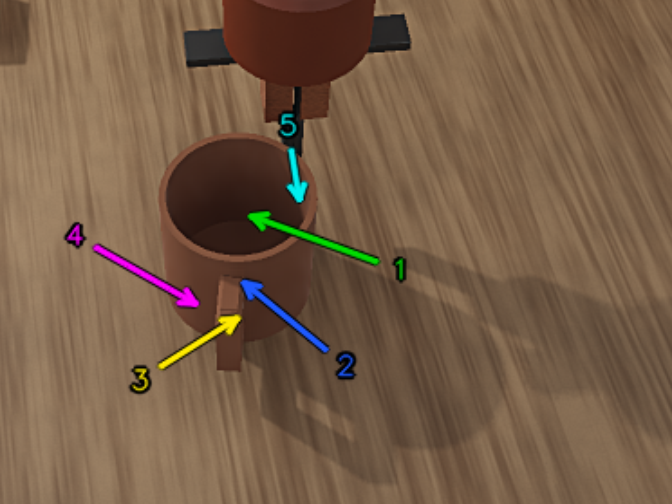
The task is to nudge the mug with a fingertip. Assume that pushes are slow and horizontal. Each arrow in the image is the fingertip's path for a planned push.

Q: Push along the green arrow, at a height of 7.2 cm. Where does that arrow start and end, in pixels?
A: From (376, 261) to (251, 216)

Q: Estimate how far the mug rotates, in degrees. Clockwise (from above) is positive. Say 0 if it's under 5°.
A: 0
